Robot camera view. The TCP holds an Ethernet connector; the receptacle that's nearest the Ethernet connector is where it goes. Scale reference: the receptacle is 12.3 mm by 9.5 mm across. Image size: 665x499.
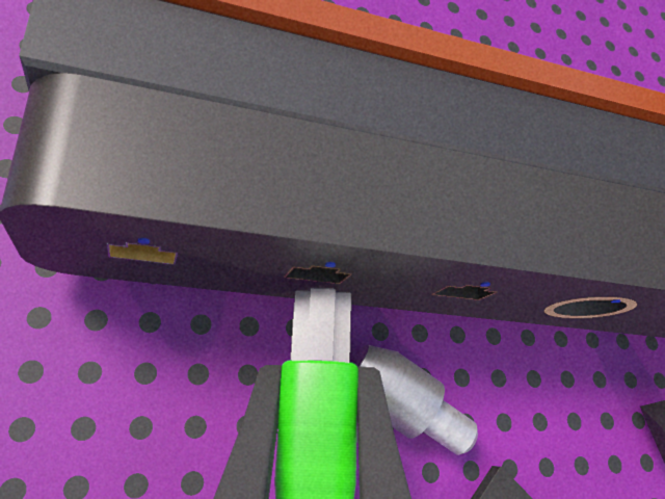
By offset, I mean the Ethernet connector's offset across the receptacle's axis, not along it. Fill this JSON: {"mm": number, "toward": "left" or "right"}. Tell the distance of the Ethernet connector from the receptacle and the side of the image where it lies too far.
{"mm": 1.4, "toward": "right"}
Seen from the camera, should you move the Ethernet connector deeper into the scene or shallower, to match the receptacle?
Shallower
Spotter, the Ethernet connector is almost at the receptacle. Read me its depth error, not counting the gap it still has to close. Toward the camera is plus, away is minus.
-2.0 mm
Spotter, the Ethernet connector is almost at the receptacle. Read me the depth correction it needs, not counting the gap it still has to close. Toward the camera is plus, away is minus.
+2.0 mm
